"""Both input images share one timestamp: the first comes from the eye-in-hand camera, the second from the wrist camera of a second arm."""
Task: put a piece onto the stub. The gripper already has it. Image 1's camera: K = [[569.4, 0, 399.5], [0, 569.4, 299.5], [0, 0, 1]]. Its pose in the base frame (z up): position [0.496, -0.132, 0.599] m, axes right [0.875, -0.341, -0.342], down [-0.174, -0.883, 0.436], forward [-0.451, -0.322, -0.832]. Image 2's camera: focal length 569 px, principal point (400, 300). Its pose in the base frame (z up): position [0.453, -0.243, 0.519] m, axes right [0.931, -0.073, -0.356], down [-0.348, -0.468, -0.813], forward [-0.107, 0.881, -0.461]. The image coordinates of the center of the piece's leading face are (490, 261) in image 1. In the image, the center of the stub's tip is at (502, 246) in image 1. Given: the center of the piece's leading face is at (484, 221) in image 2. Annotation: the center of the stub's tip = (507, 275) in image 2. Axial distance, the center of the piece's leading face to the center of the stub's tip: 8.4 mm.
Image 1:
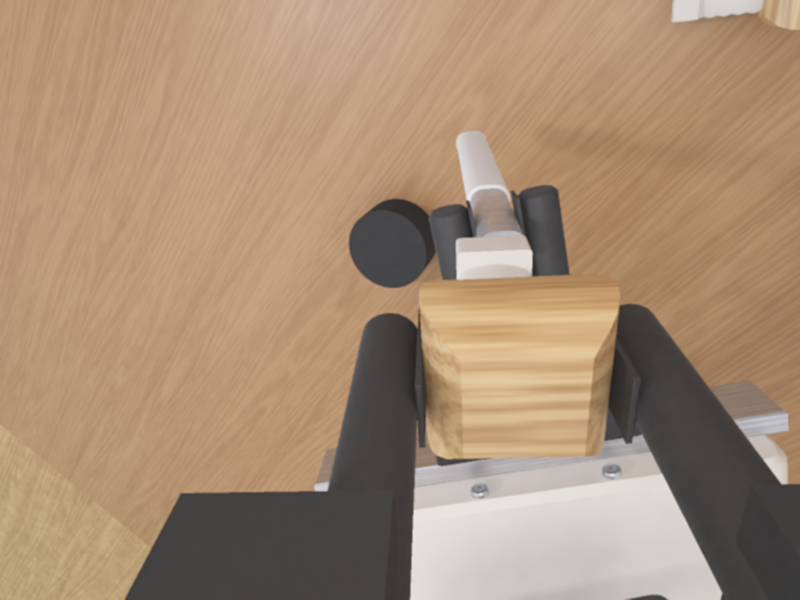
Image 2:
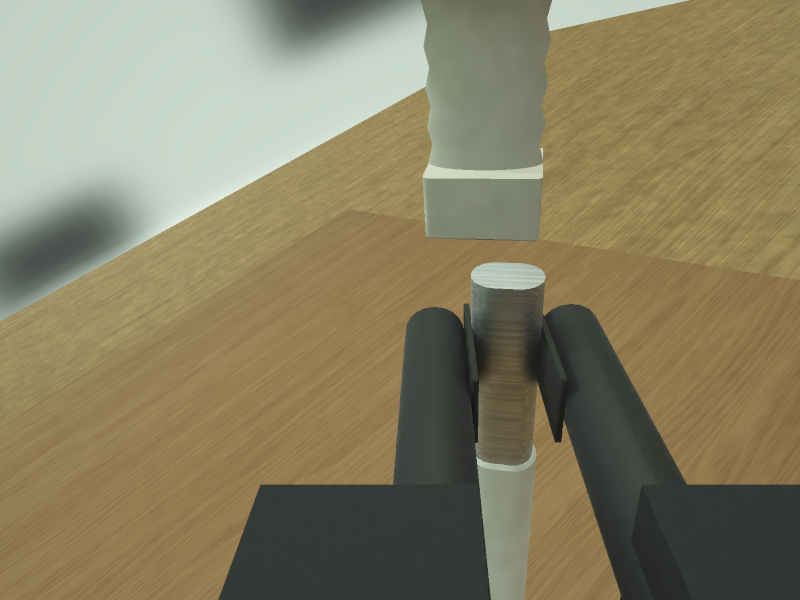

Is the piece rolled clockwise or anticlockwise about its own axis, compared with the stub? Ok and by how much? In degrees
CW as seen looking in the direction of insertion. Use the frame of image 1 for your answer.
0°

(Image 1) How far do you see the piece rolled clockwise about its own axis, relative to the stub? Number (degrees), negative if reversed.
0

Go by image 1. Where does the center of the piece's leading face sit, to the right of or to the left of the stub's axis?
left

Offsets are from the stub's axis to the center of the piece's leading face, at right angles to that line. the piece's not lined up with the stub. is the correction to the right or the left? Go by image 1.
to the right

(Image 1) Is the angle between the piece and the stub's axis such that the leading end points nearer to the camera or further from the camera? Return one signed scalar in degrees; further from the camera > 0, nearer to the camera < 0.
0

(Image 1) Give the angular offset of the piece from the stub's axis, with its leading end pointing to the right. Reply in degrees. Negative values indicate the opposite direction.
0
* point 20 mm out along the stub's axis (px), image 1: (513, 283)
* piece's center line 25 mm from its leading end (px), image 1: (503, 316)
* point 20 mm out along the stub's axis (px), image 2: (512, 137)
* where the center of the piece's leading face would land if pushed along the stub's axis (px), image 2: (484, 274)
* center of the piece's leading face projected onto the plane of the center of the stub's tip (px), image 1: (487, 247)
